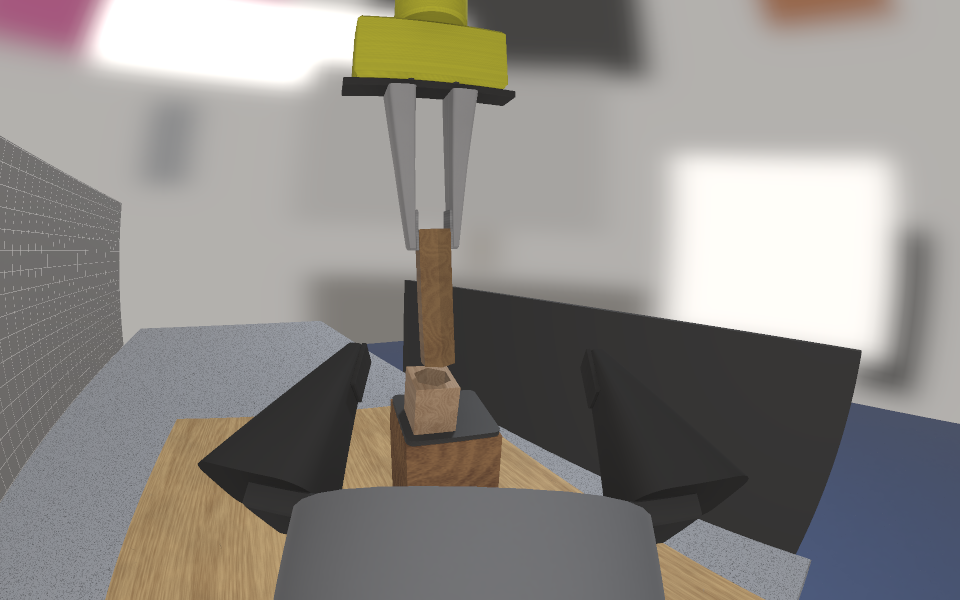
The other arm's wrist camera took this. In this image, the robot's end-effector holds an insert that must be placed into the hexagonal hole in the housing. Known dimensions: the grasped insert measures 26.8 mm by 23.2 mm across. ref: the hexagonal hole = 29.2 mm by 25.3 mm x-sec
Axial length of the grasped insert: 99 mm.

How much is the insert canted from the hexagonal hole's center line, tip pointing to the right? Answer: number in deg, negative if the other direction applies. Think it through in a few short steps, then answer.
Tip at [437, 362]
50 mm back along its center line: [434, 296]
If it were straight, that would be at [443, 299]
The difference has a component of 9.3 px to the left
At about 1.38 px/mm, that's 9.3 / 1.38 = 6.7 mm
Its tail end leans asin(6.7 / 50) = 8° that way, so its tip points to the right
Answer: 8
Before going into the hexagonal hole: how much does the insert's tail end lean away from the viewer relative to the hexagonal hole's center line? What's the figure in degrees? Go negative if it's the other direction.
9
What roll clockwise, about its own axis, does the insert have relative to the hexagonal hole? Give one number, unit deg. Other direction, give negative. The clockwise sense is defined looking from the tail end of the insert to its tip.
0
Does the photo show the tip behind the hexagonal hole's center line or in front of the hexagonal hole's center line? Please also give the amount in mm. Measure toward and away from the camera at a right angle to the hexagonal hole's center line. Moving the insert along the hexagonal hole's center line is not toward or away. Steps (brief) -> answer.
Tip at [437, 362], hexagonal hole at [432, 376]
Gap along the axis ≈ 10.9 mm
Pushed straight in, it lands at [436, 374]
Its miss has a component of 2.3 px away from the viewer
Scale that way ≈ 0.62 px/mm
Offset = 2.3 / 0.62 = 3.7 mm
Answer: behind, 3.7 mm
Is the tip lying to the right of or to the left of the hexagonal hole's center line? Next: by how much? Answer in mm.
right, 3.4 mm
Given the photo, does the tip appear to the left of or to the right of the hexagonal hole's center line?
right
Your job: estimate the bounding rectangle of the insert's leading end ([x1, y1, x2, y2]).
[421, 357, 454, 367]
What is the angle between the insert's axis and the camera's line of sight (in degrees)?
73°
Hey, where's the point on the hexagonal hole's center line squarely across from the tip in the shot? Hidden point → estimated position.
[433, 364]
